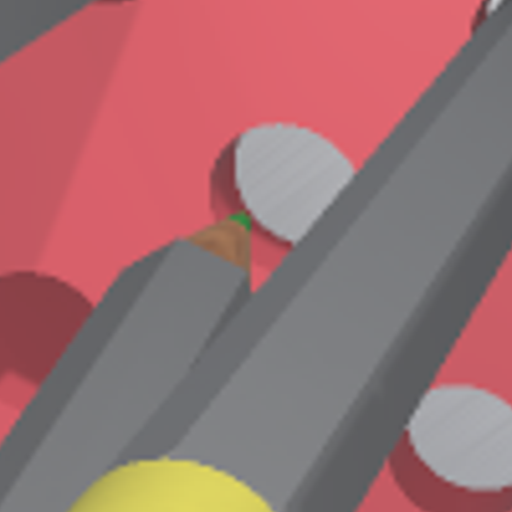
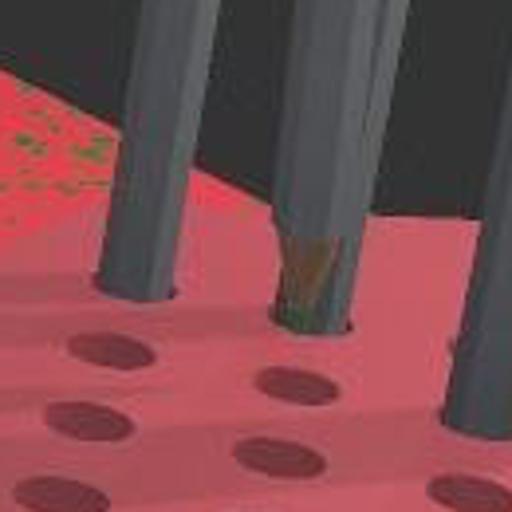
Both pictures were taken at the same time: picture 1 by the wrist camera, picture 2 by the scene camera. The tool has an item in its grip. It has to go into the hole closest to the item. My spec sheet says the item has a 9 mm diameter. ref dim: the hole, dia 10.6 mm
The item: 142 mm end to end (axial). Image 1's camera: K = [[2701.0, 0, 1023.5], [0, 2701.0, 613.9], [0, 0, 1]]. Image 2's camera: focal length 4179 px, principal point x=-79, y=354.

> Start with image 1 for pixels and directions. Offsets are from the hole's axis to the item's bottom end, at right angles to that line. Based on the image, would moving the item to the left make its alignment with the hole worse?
Yes
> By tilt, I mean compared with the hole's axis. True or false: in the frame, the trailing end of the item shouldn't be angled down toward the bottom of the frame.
True
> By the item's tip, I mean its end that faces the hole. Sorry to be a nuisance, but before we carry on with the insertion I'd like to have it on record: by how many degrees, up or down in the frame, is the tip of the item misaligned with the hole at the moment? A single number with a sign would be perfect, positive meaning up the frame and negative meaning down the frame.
+7°
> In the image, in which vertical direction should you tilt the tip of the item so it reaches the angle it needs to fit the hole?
Down
